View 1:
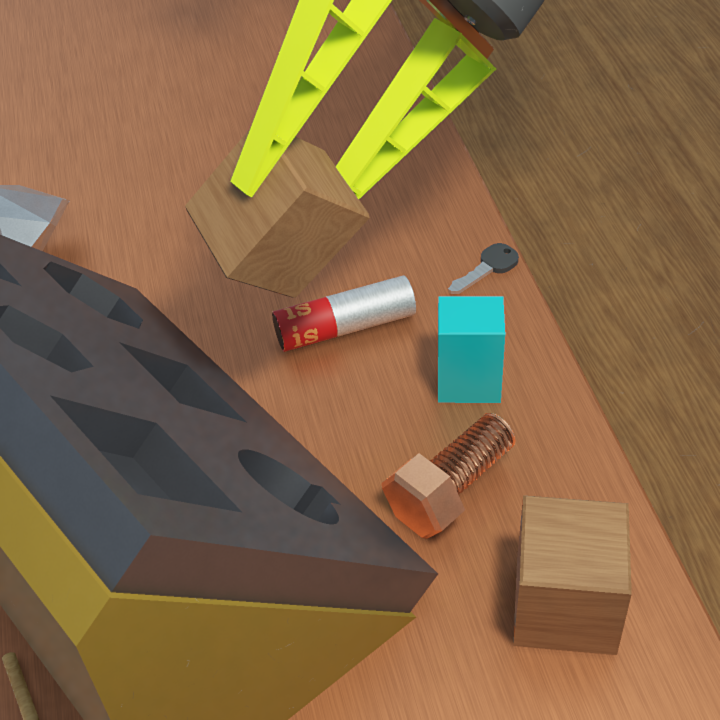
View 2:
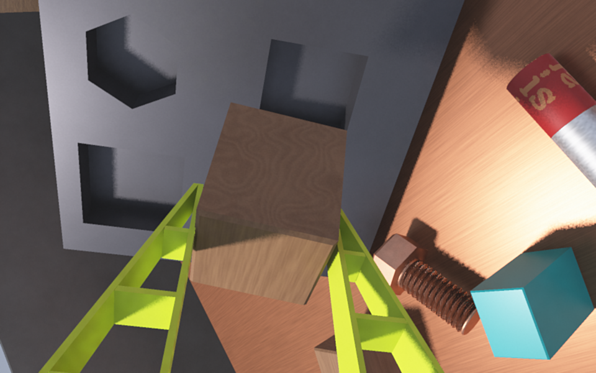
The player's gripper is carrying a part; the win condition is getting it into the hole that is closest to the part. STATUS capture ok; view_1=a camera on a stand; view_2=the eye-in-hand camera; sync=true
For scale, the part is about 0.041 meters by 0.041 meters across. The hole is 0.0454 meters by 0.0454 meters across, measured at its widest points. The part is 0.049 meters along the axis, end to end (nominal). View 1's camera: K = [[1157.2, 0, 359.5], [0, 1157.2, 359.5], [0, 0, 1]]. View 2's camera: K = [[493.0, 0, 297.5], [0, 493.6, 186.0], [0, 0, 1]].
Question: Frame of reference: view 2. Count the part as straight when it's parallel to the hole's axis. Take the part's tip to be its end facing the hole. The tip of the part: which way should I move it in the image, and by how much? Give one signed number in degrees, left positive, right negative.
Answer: 10.4°
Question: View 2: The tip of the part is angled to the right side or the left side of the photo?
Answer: It is angled to the right side.
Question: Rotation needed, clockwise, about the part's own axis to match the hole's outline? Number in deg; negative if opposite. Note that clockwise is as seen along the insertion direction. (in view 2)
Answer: -1.5
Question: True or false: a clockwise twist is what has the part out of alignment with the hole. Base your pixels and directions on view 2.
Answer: True
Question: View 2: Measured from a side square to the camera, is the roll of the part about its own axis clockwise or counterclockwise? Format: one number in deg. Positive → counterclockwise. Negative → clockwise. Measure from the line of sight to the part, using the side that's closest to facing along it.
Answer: -2.6
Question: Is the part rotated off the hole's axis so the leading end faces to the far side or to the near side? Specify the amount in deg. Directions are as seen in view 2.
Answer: near side, 12.8°
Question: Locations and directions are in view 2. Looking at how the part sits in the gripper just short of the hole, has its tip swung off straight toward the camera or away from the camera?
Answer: Its tip has swung 12.8° toward the camera.
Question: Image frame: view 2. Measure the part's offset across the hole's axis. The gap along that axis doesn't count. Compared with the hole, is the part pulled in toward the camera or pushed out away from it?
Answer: Pulled in
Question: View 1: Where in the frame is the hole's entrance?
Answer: (184, 382)
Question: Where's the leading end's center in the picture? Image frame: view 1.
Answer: (239, 254)
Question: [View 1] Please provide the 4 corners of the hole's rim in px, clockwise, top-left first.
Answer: (118, 342), (187, 364), (247, 422), (179, 403)
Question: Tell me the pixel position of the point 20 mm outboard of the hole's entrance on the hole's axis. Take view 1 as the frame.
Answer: (209, 344)
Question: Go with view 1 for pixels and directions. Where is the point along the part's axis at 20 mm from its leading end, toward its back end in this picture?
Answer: (270, 219)
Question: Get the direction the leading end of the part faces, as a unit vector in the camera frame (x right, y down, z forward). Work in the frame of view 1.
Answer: [-0.65, 0.66, 0.37]
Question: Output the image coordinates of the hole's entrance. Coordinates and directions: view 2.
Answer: (310, 93)
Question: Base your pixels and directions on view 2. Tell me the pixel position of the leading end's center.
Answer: (279, 154)
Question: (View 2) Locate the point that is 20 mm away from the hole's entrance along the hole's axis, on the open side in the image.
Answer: (313, 112)
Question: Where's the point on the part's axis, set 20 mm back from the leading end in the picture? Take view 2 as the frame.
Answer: (270, 194)
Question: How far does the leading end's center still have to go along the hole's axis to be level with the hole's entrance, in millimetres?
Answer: 60 mm
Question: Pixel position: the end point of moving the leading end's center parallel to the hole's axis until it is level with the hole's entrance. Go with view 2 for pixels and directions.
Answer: (277, 86)
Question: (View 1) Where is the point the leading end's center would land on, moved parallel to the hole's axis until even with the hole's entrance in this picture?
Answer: (158, 374)
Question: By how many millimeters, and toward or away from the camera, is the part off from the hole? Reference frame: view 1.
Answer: 12 mm toward the camera.
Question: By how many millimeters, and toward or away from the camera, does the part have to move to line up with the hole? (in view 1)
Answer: 12 mm away from the camera.
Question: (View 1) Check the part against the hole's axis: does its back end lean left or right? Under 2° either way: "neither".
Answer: right
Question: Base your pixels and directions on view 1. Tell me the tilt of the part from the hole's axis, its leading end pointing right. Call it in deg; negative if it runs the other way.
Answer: -7.1
